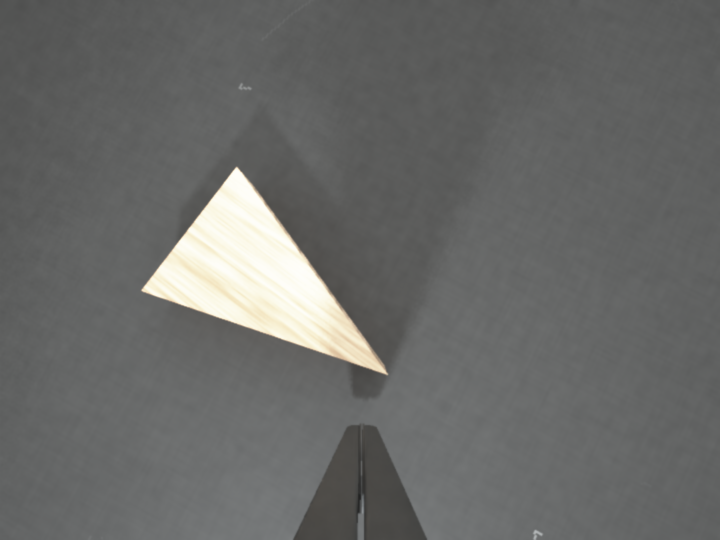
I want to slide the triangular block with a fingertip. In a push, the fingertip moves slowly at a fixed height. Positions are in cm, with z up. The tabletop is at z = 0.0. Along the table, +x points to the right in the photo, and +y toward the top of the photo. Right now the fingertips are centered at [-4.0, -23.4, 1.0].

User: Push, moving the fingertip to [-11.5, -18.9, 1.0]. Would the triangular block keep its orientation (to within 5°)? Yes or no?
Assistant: Yes

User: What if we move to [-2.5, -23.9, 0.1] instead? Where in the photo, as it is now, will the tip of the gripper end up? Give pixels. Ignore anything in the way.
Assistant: [404, 439]

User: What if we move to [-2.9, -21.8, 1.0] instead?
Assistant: [395, 380]

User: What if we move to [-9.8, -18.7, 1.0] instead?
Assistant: [189, 286]

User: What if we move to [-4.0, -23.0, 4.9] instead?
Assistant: [361, 457]

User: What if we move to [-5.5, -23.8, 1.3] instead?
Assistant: [314, 447]

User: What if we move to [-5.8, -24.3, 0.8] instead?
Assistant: [307, 455]
